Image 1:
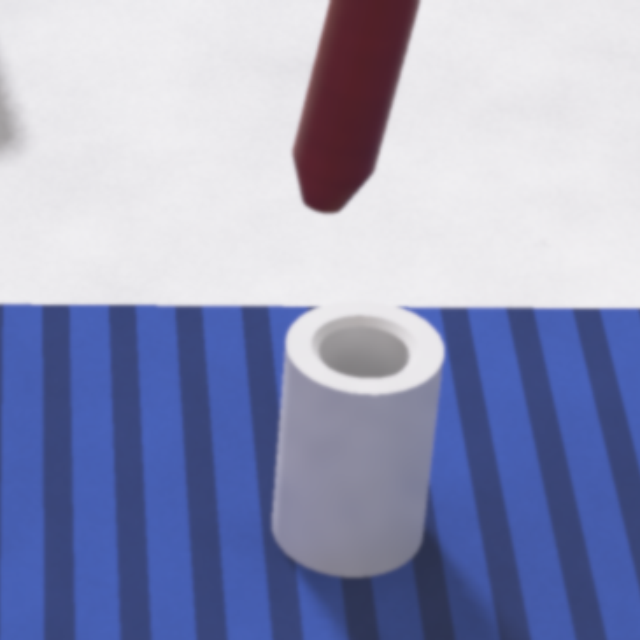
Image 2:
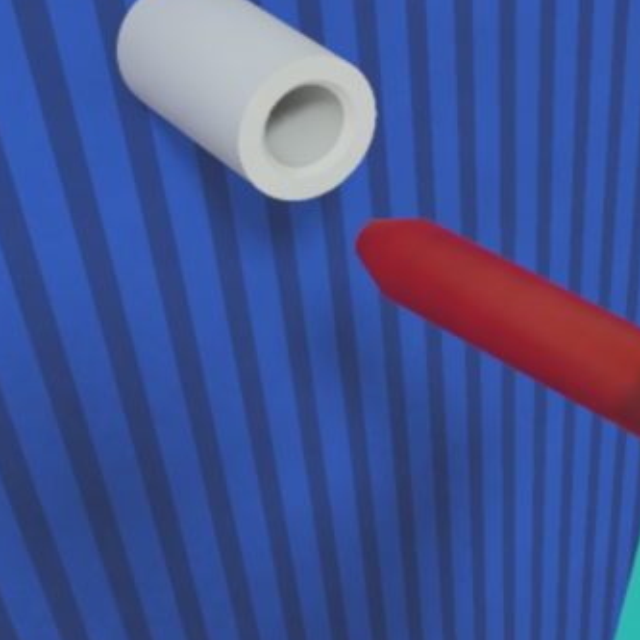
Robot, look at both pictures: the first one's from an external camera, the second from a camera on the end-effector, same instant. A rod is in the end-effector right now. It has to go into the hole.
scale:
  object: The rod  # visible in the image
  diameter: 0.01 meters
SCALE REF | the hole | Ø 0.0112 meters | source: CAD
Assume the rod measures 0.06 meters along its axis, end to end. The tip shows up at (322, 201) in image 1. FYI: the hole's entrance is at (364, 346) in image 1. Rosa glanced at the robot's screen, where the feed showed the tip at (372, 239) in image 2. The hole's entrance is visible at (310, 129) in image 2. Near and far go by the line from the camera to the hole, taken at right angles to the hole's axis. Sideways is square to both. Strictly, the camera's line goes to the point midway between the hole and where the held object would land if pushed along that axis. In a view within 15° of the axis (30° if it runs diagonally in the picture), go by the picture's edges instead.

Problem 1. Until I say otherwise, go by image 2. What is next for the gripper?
Tilt the rod's rear end 6.4° toward the bottom of the picture and 5.4° to the near side, pivoting on its tip. Shift the rod 6.4 mm toward the top of the picture and 3.1 mm to the far side. Then guide it straight in.
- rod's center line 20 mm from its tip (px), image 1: (360, 56)
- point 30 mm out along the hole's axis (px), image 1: (384, 139)
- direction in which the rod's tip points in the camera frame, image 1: [-0.15, 0.77, 0.62]
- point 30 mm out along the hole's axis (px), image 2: (463, 234)
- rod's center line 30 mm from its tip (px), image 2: (580, 350)
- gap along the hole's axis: 22.4 mm
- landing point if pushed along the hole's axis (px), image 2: (262, 159)
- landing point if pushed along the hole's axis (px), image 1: (310, 354)
